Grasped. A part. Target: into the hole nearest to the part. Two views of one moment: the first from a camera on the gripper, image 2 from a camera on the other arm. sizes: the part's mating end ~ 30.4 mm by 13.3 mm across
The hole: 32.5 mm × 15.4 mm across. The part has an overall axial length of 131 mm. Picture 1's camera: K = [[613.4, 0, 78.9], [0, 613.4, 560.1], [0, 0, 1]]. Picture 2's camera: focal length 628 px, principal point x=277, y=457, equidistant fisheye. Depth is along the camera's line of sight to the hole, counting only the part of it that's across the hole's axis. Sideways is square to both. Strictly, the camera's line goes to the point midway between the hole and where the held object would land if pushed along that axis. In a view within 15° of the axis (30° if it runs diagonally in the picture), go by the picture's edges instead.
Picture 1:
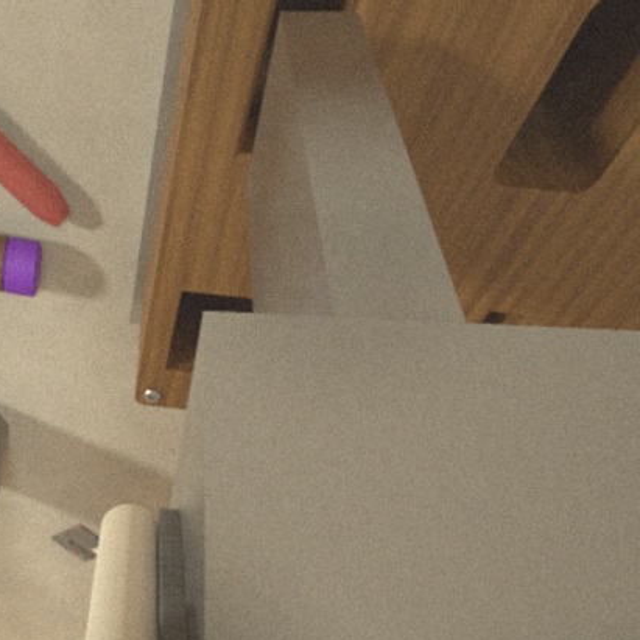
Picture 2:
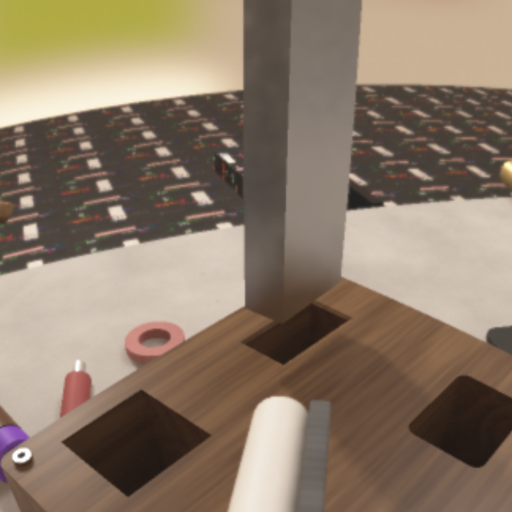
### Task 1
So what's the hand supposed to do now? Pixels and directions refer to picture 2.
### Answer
Turn the part 4° clockwise, as seen from its back end. Shift the part 1.7 mm right. Then slide it straight in.
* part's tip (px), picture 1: x=295, y=110
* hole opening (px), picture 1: x=297, y=73
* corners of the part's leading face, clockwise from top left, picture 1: x=280, y=11, x=358, y=12, x=307, y=192, x=244, y=190
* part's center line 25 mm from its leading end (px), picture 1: x=306, y=177
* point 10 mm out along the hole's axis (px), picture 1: x=301, y=96
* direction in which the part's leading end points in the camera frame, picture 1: [0.10, -0.85, 0.52]
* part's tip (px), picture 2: x=294, y=294
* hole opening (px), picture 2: x=298, y=329
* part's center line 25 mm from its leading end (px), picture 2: x=297, y=218
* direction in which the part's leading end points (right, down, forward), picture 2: [-0.02, 0.70, 0.72]
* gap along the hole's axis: 12.9 mm
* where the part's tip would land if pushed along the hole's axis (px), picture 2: x=293, y=330
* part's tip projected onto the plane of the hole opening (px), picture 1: x=290, y=81
